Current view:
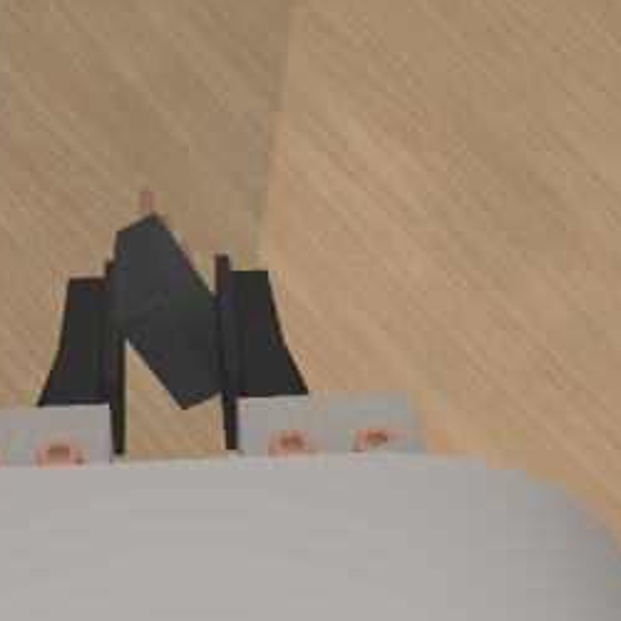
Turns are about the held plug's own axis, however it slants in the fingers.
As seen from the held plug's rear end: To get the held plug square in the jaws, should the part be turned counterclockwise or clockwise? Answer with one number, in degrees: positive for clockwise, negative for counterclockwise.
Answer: +28
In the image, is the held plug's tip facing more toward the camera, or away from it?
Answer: away
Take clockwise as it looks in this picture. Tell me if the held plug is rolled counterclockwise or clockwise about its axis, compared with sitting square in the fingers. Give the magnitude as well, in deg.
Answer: counterclockwise, 28 degrees
